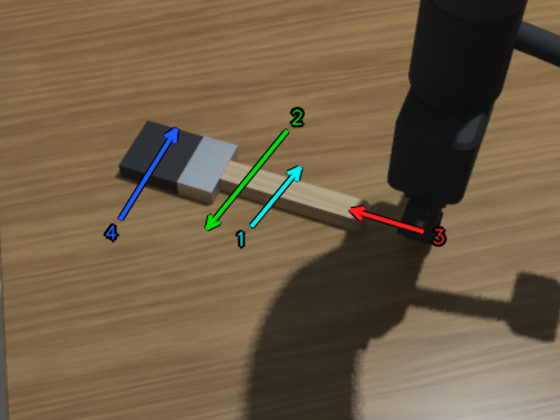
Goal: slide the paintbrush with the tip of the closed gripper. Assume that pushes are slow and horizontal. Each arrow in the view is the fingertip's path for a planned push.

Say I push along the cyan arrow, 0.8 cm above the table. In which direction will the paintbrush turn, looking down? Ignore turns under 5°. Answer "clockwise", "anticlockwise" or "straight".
anticlockwise
